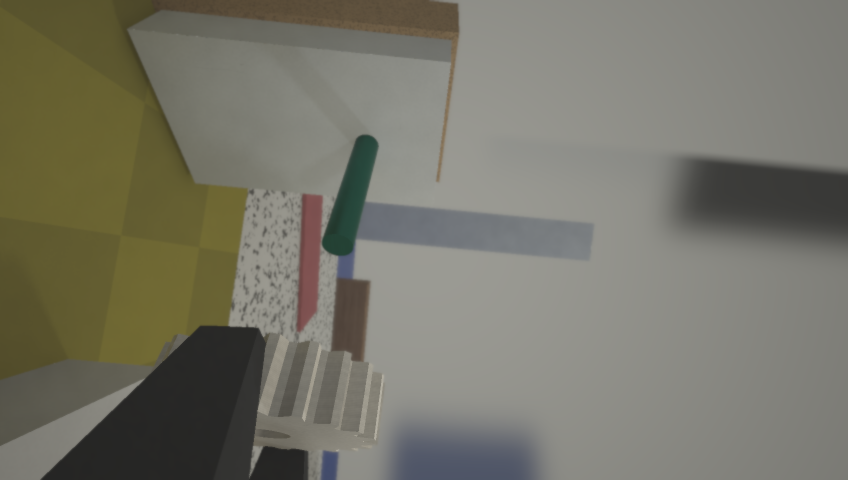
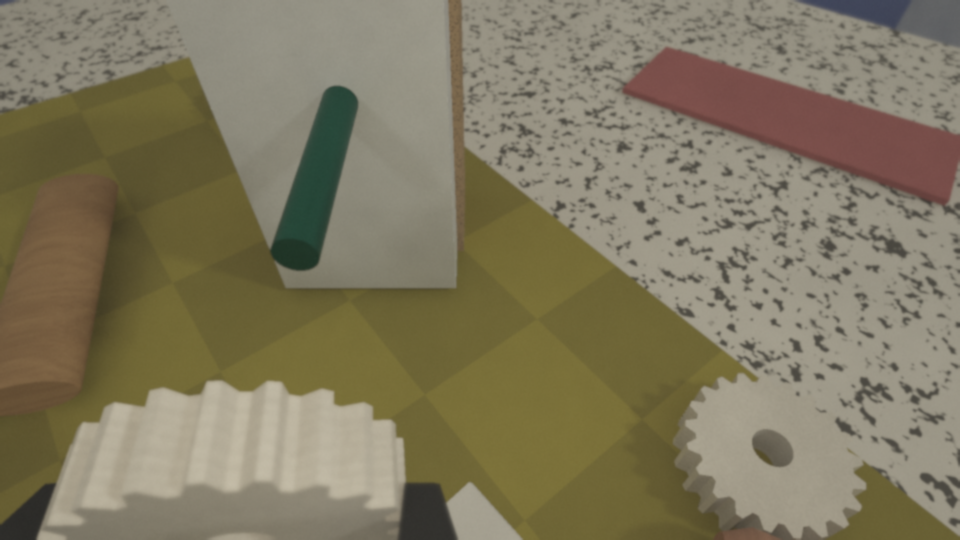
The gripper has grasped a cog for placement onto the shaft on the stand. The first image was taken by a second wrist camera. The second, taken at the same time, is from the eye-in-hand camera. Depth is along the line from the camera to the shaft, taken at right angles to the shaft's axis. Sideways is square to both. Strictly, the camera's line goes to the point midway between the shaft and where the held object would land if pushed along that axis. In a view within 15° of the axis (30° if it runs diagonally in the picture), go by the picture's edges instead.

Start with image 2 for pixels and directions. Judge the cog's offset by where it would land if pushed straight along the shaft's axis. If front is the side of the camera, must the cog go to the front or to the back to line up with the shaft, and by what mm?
To the front, 4 mm.
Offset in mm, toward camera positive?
-4 mm
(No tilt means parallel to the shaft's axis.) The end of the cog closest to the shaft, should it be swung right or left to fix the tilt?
It should be swung right.
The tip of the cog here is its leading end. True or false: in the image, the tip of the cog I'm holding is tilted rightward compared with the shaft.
False
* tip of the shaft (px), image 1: (337, 245)
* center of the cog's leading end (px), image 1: (281, 371)
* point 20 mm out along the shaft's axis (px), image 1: (321, 298)
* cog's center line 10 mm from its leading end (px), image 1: (268, 417)
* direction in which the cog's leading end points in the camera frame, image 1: [0.07, -0.80, 0.59]
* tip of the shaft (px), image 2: (295, 255)
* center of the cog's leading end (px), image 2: (251, 458)
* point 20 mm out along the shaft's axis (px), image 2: (271, 335)
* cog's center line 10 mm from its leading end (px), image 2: (243, 522)
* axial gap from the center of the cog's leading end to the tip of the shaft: 41 mm
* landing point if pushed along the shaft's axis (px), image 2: (303, 270)
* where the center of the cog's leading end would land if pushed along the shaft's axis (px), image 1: (322, 245)
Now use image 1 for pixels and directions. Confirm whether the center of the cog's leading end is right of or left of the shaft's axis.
left
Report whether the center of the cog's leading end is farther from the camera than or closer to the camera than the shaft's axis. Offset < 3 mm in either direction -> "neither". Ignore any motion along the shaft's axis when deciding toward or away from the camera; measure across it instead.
neither
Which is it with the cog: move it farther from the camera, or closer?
Move it closer to the camera, 2 mm.
